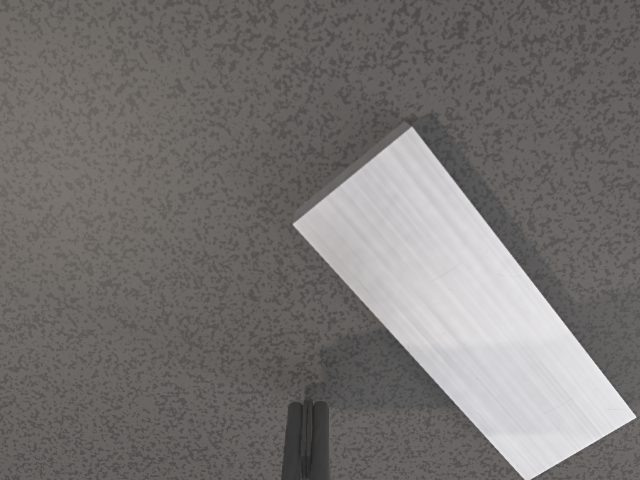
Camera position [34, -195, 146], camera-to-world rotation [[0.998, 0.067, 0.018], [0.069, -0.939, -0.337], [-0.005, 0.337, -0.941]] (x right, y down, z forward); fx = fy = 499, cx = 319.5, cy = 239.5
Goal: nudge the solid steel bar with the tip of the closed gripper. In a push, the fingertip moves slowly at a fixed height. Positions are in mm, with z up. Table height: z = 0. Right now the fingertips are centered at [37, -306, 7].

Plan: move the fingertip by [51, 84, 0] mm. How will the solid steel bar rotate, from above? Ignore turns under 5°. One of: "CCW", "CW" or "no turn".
CW

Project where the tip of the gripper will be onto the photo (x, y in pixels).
[506, 178]

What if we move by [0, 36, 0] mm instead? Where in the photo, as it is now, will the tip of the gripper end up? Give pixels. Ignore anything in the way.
[315, 316]
